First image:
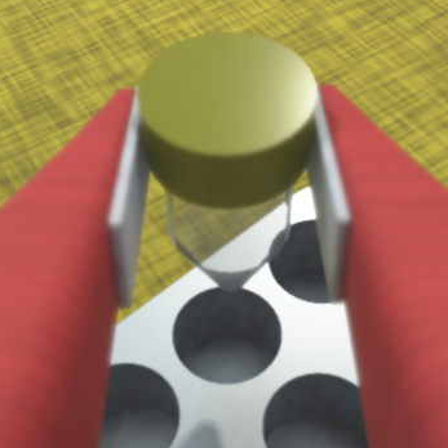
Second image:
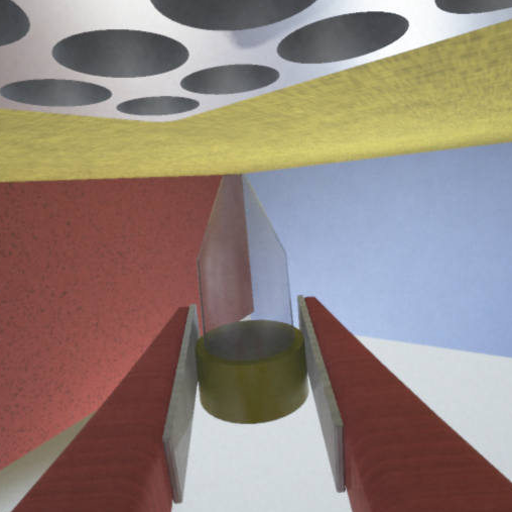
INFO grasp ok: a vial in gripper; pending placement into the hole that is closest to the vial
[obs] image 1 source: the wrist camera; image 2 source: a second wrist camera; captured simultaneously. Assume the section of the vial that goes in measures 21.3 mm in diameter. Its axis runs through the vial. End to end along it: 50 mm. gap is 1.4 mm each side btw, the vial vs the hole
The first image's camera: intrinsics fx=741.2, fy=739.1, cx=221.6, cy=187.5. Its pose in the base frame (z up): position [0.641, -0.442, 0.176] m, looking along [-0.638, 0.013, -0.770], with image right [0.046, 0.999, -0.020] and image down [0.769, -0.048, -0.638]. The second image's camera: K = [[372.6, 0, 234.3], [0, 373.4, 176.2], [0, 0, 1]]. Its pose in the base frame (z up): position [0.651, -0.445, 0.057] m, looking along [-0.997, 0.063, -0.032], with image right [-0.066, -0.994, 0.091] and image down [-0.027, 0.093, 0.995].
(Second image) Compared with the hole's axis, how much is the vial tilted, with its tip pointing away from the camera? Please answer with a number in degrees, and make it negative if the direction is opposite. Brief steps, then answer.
If it were straight, the vial would be seen about 88° from end-on
It's seen about 88° from end-on
Its tail end leans 88 - 88 = 0°
So: 0
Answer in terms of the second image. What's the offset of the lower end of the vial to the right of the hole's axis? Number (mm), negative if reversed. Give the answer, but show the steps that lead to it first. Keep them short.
Tip at x=233, y=174, hole at x=230, y=81
Gap along the axis ≈ 22.7 mm
Pushed straight in, it lands at x=225, y=80
Its miss has a component of 4.7 px to the left
Scale that way ≈ 4.14 px/mm
Offset = 4.7 / 4.14 = 1.1 mm
So: -1.1
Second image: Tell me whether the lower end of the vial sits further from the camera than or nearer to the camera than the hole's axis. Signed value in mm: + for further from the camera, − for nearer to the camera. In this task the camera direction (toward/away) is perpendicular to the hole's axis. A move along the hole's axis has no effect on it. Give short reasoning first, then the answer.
The second image: tip at x=233, y=174, hole at x=230, y=81
The first image: tip at x=231, y=280, hole at x=227, y=332
Let g be the gap along the axis, d the offset away from the second image's camera, and s the offset to the right in the second image
s ≈ -1.1 mm
In the second image it looks 21.6 mm out along the axis: 0.96 g + 0.28 d = 21.6
In the first image it looks 10.1 mm out along the axis: 0.48 g + 0.88 d + 0.03 s = 10.1
Solving: g = 22.8 mm, d = -0.9 mm
So: -0.9
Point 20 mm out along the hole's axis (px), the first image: x=225, y=283
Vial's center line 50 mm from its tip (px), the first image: x=226, y=90
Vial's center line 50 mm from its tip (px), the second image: x=253, y=387
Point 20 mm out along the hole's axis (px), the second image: x=237, y=163
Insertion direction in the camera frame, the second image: [-0.09, -1.00, 0.03]
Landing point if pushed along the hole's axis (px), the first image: x=232, y=336
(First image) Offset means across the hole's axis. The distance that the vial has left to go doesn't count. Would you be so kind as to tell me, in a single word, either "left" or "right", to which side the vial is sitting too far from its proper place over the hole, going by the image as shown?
right
